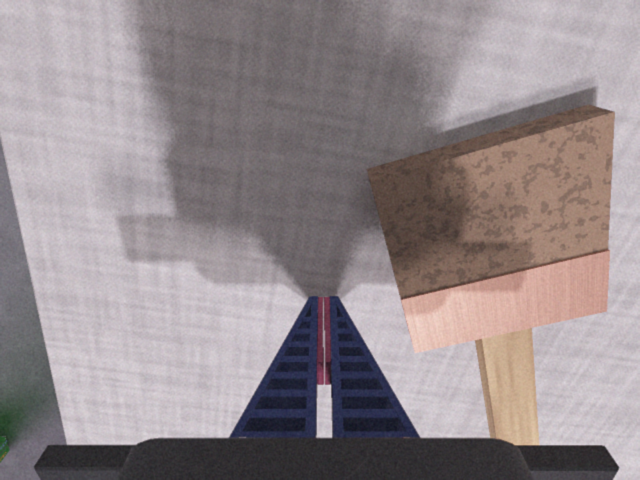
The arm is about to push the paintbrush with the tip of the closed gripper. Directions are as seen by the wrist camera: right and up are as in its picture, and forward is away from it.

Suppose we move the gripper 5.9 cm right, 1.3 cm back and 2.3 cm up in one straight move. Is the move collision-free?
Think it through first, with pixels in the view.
Path of the gripper's tip: [323, 307] to [499, 245]
Height above the table: 0.7 cm to 0.7 cm
After 2.1 cm, a finger hits the paintbrush at [397, 284].
Answer: No.
